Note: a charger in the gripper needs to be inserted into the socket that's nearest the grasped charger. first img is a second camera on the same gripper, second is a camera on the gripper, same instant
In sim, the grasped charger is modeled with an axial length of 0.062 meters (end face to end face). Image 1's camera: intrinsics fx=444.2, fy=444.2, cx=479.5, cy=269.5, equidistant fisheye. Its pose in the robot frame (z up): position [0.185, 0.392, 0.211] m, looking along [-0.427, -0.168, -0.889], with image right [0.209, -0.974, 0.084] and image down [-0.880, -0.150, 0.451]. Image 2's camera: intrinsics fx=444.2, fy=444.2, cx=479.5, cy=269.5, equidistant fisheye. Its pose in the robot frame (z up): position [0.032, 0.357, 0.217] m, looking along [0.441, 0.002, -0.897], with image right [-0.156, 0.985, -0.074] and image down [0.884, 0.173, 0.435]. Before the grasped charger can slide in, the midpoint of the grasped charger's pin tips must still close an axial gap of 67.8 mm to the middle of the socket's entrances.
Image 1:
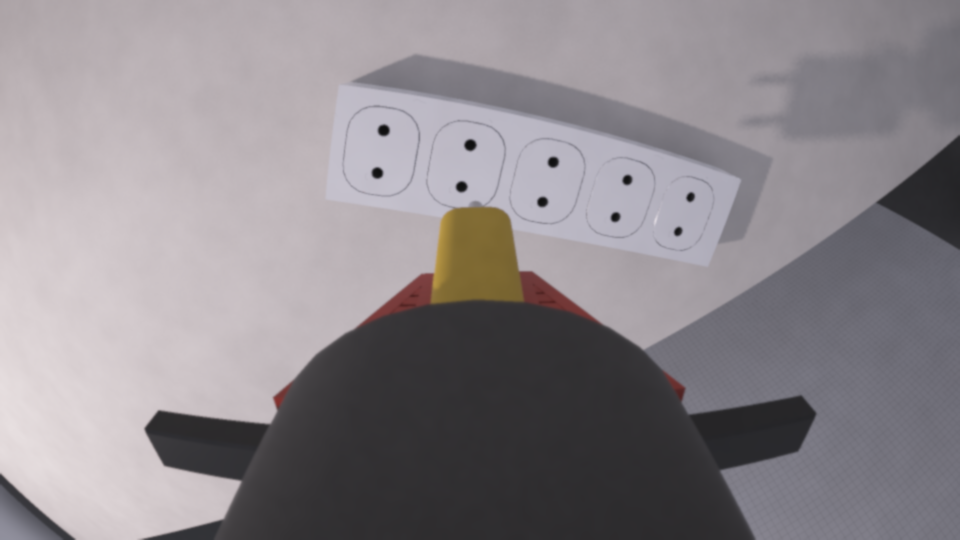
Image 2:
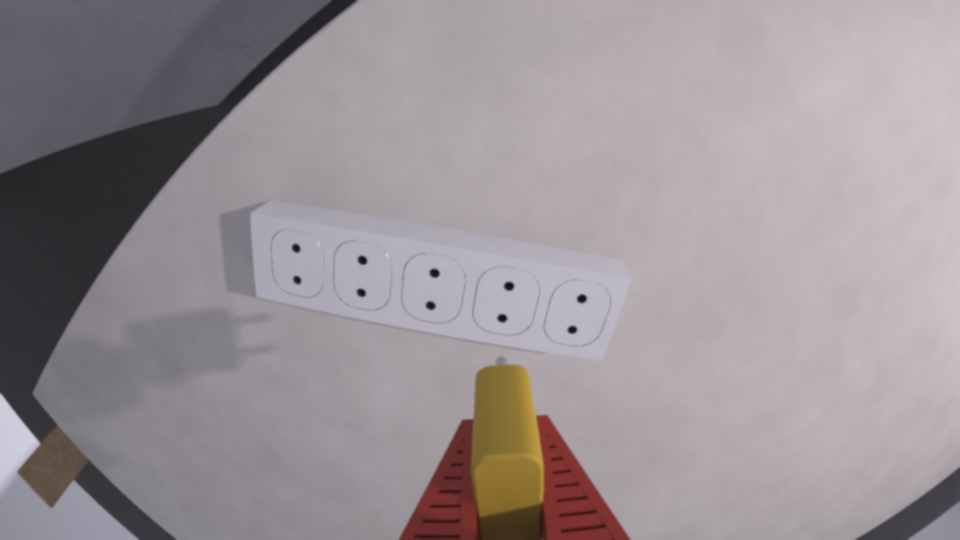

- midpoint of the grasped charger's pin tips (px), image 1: (476, 235)
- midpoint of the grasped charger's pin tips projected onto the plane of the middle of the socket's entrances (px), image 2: (506, 294)
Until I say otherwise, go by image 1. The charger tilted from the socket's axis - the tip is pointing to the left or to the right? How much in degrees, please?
3.8° right
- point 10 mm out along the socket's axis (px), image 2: (505, 312)
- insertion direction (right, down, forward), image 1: [-0.08, -0.45, 0.89]
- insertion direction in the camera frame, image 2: [0.07, -0.43, 0.90]
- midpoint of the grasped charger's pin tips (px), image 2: (502, 383)
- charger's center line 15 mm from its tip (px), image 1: (476, 264)
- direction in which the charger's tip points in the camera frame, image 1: [-0.02, -0.57, 0.82]
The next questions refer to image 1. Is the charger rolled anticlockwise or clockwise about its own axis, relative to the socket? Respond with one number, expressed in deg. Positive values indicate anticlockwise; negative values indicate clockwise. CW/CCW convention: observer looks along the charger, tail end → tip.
13.4
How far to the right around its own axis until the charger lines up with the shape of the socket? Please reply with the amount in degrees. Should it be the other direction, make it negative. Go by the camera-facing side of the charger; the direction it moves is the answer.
13.4
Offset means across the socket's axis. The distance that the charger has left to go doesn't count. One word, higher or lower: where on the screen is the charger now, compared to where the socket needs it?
lower
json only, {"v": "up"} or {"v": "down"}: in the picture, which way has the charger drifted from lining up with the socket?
{"v": "down"}
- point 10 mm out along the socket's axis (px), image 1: (467, 171)
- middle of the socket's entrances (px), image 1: (465, 166)
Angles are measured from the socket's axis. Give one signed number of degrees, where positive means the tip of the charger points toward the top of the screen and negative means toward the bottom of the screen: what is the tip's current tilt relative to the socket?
7.7
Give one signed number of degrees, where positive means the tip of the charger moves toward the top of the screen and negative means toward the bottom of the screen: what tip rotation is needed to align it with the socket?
-7.7
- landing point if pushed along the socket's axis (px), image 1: (464, 176)
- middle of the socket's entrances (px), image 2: (505, 302)
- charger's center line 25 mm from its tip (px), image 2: (505, 424)
